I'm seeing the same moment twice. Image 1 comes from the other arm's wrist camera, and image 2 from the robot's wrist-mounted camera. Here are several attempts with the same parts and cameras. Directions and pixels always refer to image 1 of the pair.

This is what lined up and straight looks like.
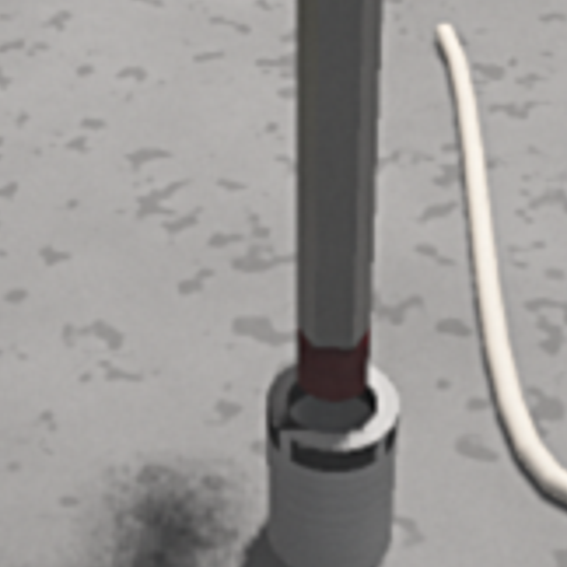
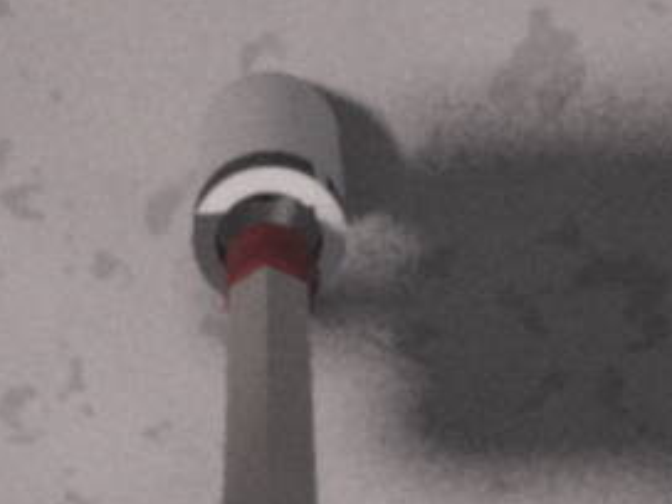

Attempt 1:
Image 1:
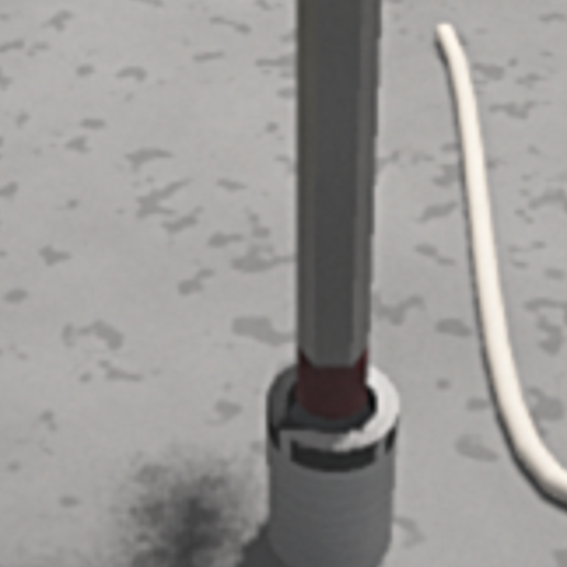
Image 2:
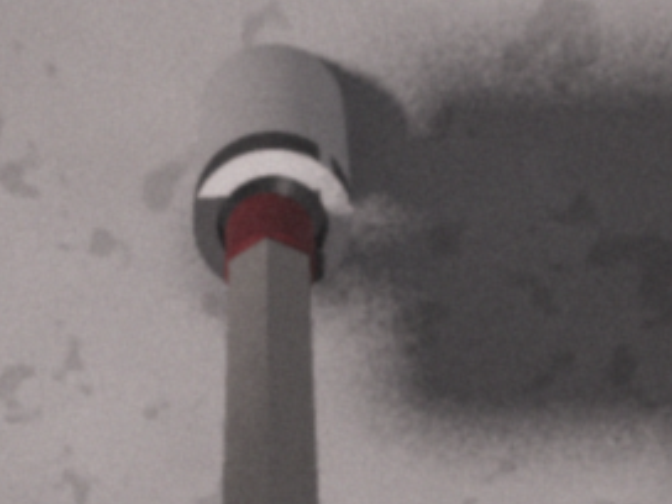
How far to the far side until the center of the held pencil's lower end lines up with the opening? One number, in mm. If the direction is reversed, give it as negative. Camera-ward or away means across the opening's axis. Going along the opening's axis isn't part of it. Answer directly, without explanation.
-0.3

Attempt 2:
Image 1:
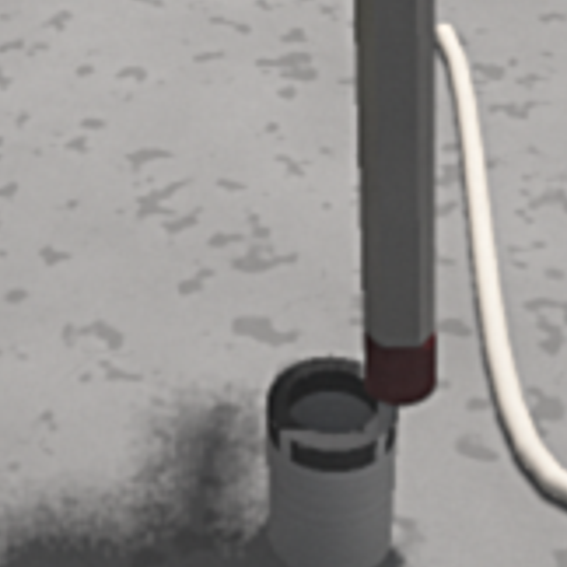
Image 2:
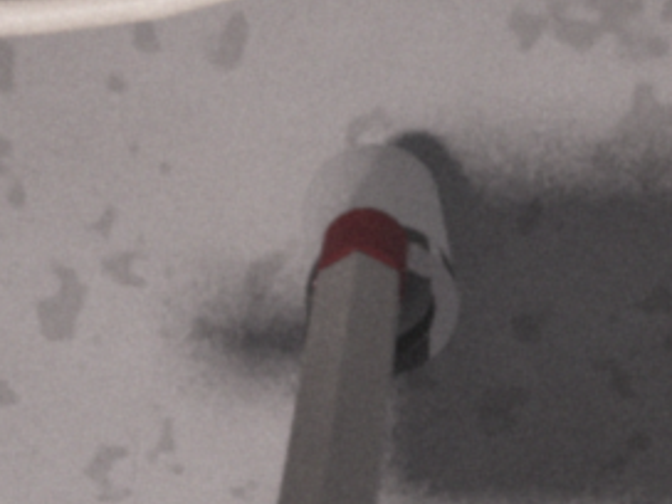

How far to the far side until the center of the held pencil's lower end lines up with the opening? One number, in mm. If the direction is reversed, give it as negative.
-2.5
